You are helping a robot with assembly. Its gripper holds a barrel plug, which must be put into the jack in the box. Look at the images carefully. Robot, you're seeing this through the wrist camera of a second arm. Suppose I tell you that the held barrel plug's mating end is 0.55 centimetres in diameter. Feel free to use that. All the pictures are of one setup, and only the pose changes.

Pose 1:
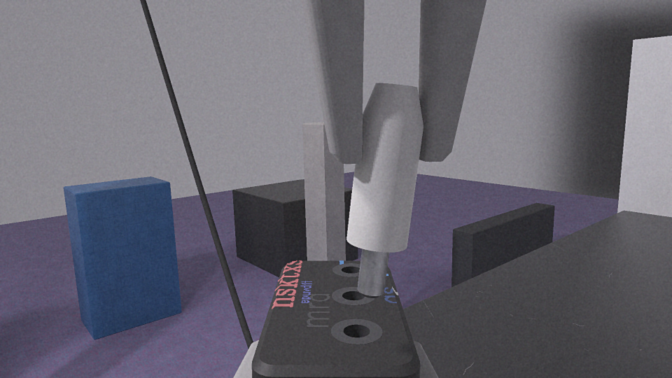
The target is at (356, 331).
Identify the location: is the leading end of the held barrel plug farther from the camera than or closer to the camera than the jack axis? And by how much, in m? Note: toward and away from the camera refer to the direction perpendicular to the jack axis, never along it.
Closer, 0.0075 m
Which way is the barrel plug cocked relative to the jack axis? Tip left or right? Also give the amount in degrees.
Left, 6 degrees
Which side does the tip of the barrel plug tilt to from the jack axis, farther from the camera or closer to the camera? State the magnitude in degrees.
Closer, 1 degree
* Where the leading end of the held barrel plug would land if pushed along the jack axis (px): (369, 349)
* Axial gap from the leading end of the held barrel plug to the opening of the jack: 0.0122 m

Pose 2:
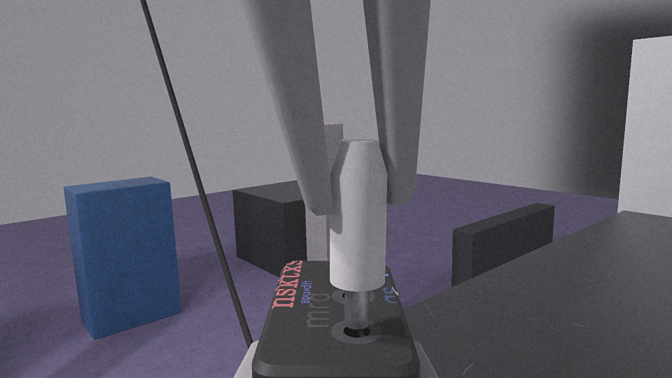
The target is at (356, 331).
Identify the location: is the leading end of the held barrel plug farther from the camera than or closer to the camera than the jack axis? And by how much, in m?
0.0000 m
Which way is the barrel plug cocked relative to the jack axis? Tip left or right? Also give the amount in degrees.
0 degrees
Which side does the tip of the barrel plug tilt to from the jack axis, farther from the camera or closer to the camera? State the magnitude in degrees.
0 degrees
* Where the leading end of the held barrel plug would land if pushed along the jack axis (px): (356, 331)
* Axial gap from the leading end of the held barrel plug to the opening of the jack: 0.0011 m

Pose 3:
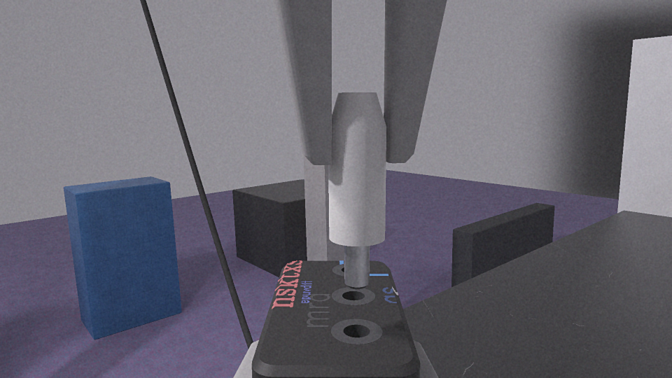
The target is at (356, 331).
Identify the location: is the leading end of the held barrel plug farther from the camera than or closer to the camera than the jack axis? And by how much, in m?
0.0000 m
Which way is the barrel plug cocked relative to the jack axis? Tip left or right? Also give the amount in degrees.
0 degrees
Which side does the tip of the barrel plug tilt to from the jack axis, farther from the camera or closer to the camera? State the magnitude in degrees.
0 degrees
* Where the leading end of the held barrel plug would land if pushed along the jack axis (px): (356, 331)
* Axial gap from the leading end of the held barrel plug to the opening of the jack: 0.0108 m

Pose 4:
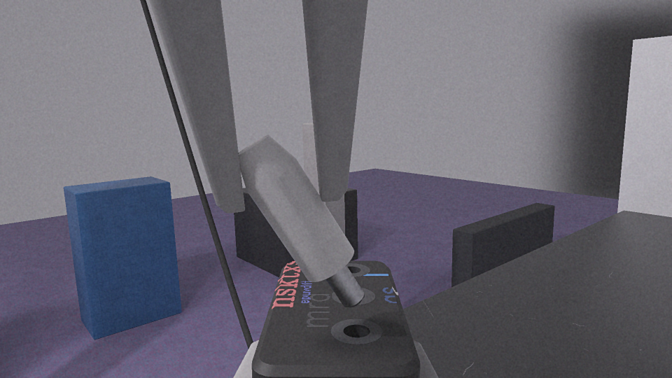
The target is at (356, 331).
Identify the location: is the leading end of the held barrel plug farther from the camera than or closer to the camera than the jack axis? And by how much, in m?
Farther, 0.0015 m
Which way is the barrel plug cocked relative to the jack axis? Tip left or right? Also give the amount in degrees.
Right, 30 degrees
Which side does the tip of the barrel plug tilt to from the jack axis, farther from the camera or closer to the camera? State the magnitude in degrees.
Farther, 9 degrees
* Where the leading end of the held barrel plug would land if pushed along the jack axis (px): (355, 327)
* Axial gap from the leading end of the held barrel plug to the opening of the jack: 0.0064 m

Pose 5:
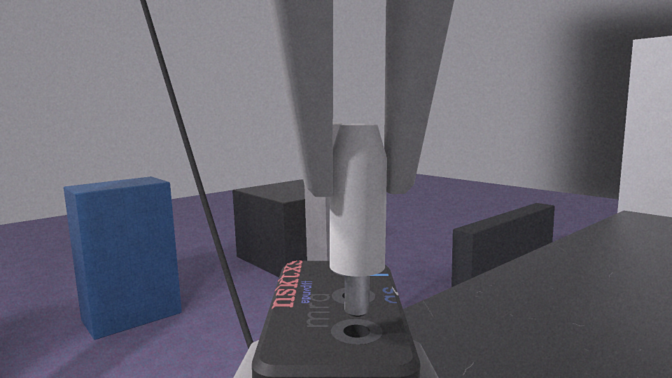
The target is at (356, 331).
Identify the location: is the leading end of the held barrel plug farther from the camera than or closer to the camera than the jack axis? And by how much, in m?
0.0000 m
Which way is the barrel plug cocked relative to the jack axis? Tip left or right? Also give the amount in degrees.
0 degrees
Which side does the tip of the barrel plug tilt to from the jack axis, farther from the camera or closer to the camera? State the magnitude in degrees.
0 degrees
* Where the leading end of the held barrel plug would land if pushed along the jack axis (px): (356, 331)
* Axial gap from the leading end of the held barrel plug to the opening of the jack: 0.0044 m

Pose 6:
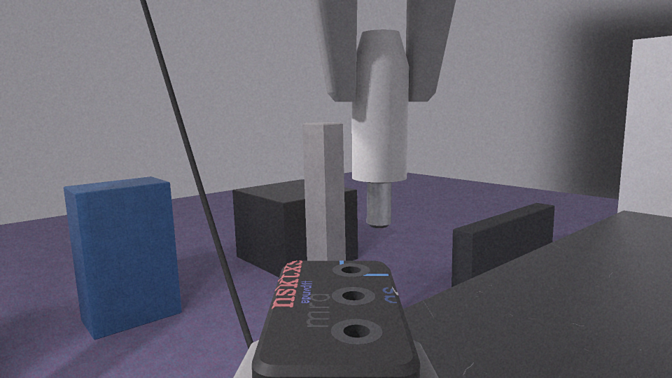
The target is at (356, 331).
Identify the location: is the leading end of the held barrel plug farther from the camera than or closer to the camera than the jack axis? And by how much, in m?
Farther, 0.0049 m
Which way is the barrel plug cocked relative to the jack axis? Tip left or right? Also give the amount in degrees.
0 degrees
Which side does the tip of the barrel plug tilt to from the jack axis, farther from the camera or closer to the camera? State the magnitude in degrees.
0 degrees
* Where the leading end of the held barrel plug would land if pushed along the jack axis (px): (377, 321)
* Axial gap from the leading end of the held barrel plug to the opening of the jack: 0.0232 m

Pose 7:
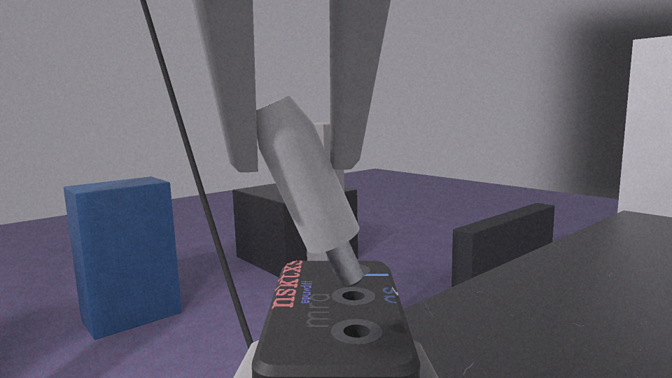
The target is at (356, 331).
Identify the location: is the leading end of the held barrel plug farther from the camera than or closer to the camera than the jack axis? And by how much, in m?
Closer, 0.0010 m
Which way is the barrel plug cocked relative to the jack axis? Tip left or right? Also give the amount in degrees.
Right, 23 degrees
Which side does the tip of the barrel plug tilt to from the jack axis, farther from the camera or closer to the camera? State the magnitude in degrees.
Farther, 5 degrees
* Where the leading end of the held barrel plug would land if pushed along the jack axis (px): (353, 333)
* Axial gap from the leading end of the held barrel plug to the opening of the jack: 0.0121 m
